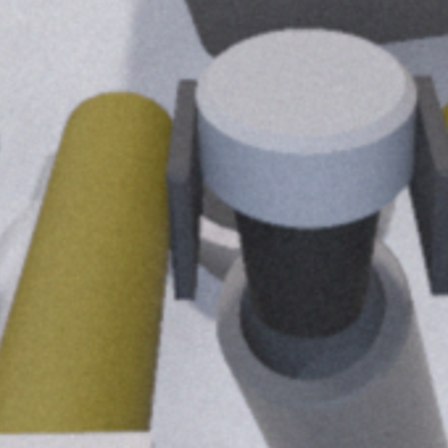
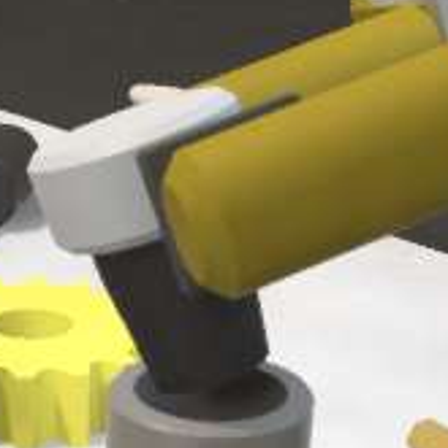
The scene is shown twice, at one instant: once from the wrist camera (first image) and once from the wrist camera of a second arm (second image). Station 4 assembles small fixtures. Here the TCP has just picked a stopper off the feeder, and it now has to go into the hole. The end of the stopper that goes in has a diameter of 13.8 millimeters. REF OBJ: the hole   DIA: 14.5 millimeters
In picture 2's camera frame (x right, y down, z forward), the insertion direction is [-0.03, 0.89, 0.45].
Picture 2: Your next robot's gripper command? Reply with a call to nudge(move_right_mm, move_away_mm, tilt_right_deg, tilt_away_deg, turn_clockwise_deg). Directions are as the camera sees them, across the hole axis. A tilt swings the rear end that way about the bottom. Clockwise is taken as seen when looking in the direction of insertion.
nudge(-0.1, 0.0, 21, -5, 0)
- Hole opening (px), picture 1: (311, 305)
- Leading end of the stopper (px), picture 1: (307, 294)
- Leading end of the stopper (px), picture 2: (212, 368)
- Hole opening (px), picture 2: (210, 389)
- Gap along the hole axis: 2.1 mm
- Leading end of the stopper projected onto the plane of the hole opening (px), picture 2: (211, 389)
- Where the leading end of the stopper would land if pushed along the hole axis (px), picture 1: (311, 305)
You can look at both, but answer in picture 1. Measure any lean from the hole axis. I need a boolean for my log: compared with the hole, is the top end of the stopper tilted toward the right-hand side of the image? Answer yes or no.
yes
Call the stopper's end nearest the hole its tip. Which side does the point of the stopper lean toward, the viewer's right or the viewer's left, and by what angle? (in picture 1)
The viewer's left, 15°
